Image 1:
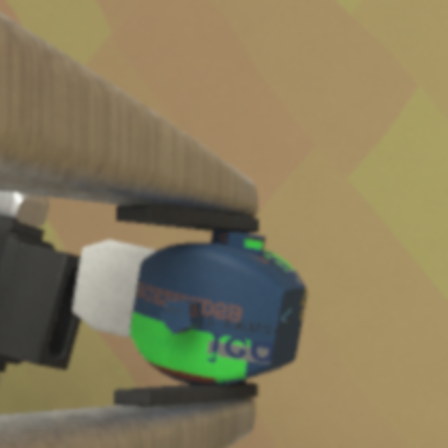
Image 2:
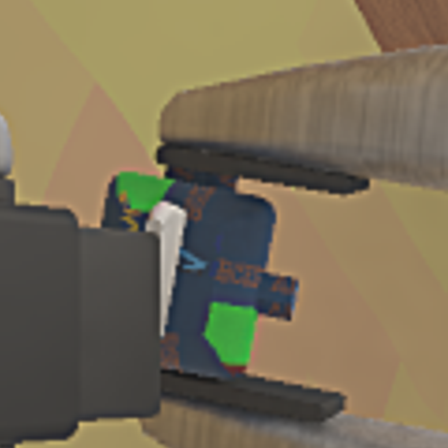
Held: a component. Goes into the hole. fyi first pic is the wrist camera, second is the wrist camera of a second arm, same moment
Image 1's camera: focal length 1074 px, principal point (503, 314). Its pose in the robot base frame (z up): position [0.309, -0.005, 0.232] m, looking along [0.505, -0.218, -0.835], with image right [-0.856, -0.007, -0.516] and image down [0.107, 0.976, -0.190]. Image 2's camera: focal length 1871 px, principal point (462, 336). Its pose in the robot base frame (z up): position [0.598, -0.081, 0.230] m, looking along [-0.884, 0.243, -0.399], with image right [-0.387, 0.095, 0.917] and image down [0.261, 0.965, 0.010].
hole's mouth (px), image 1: (67, 312)
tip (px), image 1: (80, 280)
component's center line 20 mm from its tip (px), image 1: (200, 307)
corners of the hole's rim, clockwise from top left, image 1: (72, 266), (86, 270), (62, 358), (47, 355)
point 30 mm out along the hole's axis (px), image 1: (190, 342)
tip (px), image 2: (145, 271)
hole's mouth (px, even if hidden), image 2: (137, 324)
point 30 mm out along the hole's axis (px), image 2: (299, 326)
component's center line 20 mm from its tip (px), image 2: (175, 275)
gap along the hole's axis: 1.2 mm
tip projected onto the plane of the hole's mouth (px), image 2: (138, 270)
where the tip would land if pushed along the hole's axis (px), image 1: (75, 279)

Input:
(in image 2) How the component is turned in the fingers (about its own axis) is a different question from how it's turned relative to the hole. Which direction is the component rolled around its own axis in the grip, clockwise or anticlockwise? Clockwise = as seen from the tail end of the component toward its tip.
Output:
anticlockwise

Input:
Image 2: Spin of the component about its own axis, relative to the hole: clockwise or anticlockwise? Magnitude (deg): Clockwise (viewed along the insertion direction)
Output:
11 deg anticlockwise

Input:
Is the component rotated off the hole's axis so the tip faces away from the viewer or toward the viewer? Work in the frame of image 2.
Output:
toward

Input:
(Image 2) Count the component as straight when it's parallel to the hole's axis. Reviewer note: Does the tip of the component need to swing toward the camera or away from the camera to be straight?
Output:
The tip needs to swing 27° away from the camera.

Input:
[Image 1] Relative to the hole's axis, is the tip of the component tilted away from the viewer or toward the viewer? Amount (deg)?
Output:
27 deg toward

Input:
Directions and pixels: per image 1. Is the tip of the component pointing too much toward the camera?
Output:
Yes
